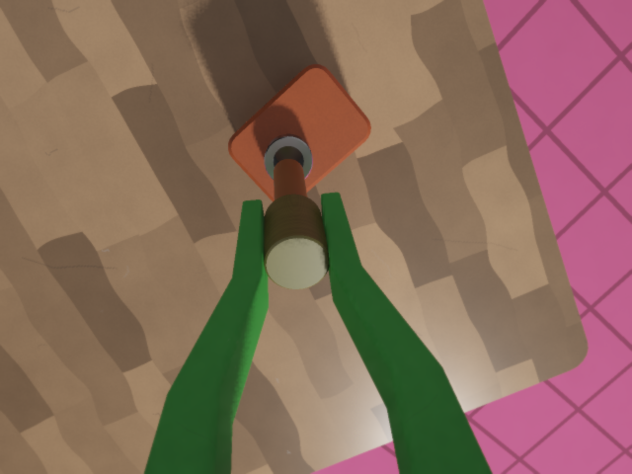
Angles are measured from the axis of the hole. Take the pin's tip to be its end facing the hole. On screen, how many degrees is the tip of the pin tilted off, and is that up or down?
15°, up

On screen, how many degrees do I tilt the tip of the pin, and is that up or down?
15°, down

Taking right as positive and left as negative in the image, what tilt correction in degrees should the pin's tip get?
2°
